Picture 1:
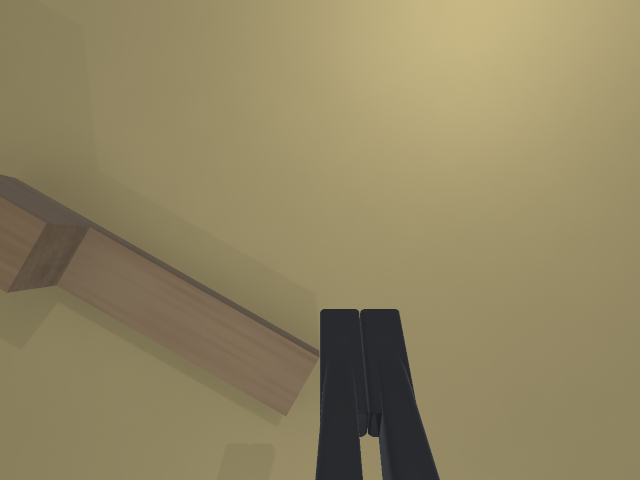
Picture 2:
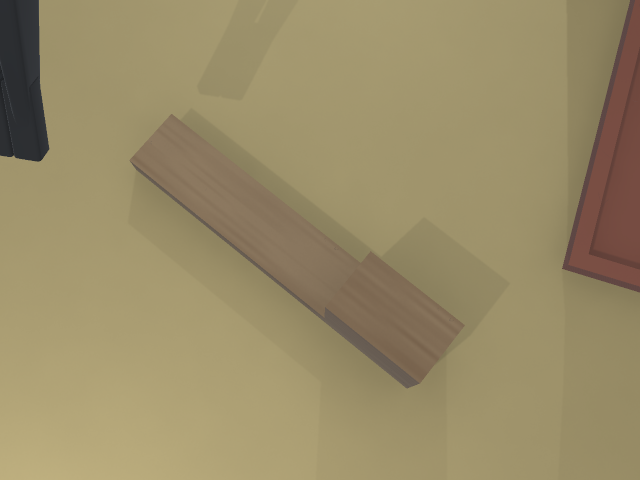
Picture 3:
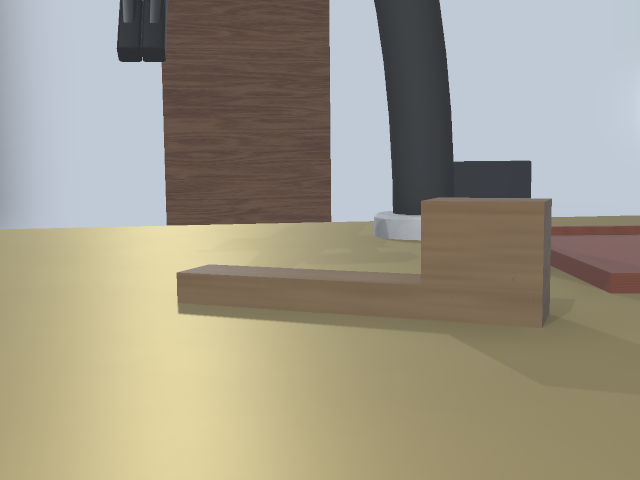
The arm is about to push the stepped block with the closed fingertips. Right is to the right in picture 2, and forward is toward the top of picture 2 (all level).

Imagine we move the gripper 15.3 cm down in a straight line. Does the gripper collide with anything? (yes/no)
yes
